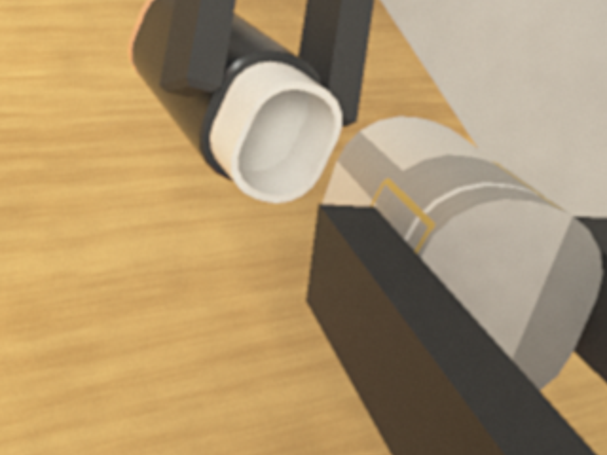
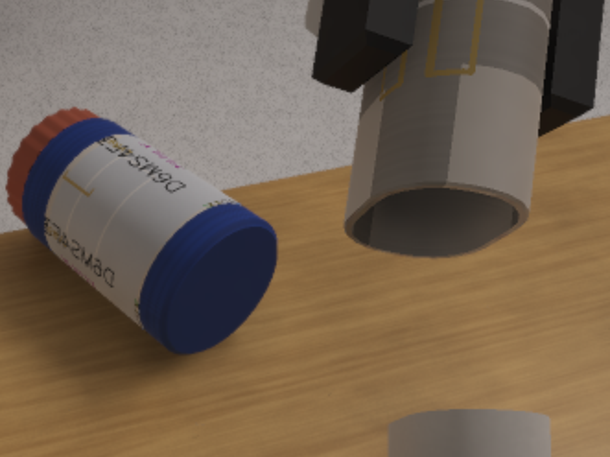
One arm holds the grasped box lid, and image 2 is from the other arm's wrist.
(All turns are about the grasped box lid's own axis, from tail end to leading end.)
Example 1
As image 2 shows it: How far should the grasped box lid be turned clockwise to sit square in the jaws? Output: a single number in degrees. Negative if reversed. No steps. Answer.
11
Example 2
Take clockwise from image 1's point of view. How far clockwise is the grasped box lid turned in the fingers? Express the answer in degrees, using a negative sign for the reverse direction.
11
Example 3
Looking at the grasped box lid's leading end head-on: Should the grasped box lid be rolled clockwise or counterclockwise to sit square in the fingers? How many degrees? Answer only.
clockwise, 11 degrees
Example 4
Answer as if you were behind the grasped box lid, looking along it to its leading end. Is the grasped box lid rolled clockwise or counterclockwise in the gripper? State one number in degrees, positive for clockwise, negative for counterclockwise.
11
